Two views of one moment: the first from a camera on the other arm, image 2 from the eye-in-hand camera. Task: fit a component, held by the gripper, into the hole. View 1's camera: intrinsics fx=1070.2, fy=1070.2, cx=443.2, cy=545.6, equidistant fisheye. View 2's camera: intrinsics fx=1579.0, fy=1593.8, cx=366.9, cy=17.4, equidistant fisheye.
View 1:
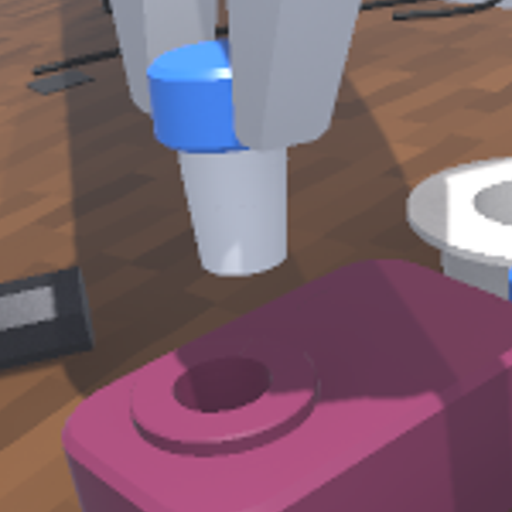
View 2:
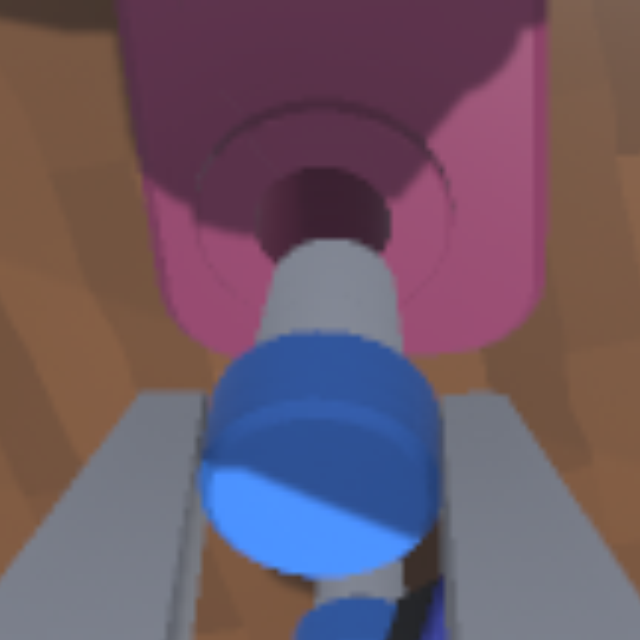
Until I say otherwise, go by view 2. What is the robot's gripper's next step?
Shift the component 1.2 mm left and 5.4 mm away from the camera. Then slide it straight in.
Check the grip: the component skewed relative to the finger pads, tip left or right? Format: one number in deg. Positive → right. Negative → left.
1
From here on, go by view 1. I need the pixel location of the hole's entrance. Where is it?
[222, 383]
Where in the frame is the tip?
[244, 257]
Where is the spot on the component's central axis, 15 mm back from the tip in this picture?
[232, 147]
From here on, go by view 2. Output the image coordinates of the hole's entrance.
[322, 225]
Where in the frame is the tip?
[333, 290]
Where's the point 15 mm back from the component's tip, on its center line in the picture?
[326, 398]
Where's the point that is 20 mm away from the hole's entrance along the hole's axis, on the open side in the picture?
[317, 354]
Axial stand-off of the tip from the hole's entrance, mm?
17.5 mm
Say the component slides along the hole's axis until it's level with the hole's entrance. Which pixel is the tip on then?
[336, 180]
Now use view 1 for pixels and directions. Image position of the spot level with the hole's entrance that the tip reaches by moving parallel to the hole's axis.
[259, 371]
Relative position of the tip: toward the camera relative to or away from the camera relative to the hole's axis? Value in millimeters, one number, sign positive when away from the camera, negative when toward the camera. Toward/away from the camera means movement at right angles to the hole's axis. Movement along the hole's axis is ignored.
1.5
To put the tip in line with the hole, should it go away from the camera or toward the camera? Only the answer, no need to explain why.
toward
